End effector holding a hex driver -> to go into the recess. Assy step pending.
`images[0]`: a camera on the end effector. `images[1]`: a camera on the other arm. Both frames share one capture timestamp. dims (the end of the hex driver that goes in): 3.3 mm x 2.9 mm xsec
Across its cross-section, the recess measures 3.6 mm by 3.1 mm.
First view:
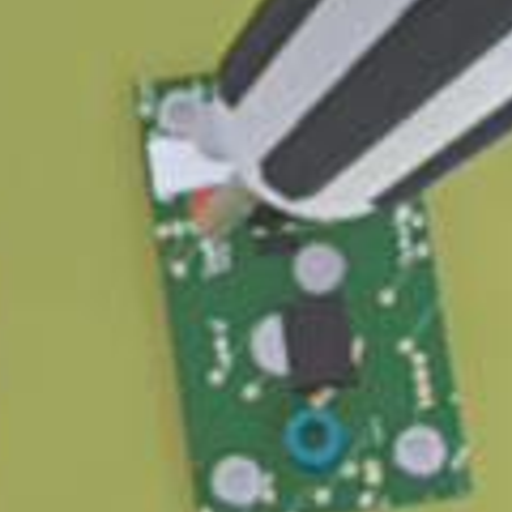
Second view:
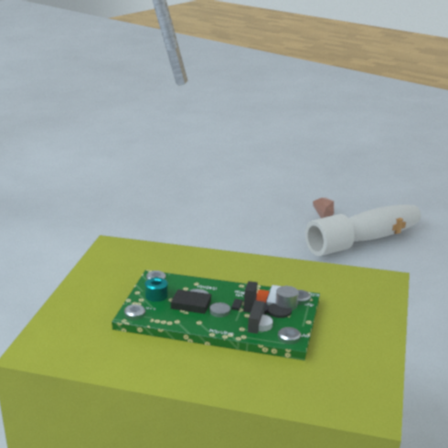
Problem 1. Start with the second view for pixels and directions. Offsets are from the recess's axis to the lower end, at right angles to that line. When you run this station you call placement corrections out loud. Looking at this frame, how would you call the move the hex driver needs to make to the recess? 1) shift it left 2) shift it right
1
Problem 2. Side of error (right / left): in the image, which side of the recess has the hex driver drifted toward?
Right
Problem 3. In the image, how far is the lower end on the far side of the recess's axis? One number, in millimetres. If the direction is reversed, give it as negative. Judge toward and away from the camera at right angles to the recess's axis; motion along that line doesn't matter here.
+1
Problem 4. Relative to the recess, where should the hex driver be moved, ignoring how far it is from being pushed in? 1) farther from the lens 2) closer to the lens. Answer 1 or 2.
2
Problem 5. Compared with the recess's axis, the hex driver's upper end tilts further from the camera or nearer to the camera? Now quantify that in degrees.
Nearer, 10°
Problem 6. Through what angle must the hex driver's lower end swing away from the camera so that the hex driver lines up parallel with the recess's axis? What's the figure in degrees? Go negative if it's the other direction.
-10
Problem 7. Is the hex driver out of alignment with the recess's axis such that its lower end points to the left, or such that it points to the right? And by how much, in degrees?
Right, 15°
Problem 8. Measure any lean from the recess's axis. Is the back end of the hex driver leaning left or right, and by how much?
Left, 15°
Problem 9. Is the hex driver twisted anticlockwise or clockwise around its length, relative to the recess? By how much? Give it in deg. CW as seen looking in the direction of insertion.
Unclear from this view: somewhere between 3° anticlockwise and 39° anticlockwise. I'd look again from closer, or from another side.
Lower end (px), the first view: (208, 225)
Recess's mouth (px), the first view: (312, 435)
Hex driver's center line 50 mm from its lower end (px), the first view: (300, 132)
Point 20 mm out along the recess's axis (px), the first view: (296, 394)
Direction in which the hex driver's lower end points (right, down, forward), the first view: [-0.26, 0.00, 0.97]
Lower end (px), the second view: (182, 83)
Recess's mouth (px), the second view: (156, 282)
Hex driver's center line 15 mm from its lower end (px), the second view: (167, 28)
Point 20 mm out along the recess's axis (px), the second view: (155, 223)
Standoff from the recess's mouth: 60 mm
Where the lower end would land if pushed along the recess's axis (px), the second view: (181, 279)
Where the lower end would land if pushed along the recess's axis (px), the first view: (273, 382)
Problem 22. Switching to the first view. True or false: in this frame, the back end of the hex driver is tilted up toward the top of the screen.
False
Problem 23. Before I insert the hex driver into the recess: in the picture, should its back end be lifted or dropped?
Lifted
